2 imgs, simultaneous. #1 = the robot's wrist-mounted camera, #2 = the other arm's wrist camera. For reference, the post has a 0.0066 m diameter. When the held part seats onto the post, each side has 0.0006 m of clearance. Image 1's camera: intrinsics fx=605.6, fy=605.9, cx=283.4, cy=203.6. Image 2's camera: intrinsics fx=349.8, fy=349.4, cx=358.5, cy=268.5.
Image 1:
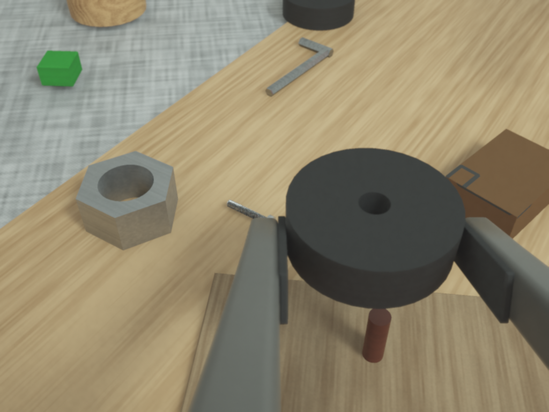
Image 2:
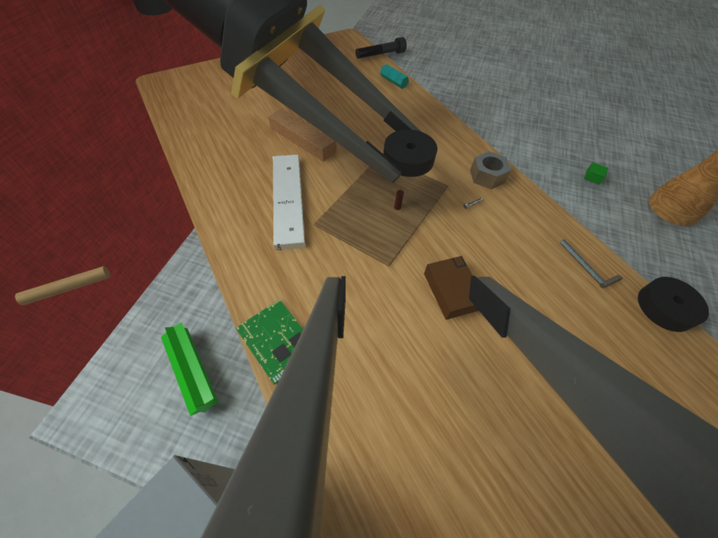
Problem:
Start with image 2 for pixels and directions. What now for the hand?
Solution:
Shift the held part 1.7 mm to the left and 6.4 mm nearer to the camera. Then push it straight on.
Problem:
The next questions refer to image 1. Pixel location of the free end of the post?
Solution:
[380, 316]
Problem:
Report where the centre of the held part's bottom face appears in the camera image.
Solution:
[368, 241]
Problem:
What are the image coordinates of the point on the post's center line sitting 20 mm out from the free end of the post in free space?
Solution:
[388, 271]
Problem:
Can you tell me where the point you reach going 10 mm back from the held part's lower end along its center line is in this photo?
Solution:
[373, 213]
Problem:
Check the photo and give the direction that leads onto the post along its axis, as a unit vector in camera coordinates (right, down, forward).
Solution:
[-0.01, 0.72, 0.69]
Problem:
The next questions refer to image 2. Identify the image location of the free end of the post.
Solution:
[400, 192]
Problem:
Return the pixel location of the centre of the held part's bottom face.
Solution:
[408, 159]
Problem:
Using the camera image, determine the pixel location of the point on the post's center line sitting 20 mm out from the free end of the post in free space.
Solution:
[403, 175]
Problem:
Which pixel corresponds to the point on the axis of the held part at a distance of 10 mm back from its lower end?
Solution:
[410, 149]
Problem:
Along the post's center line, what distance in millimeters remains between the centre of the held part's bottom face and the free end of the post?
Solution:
31.6 mm
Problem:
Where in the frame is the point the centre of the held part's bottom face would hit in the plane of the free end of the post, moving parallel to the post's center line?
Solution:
[403, 187]
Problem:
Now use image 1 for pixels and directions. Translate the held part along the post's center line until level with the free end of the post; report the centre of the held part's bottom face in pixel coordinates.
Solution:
[357, 316]
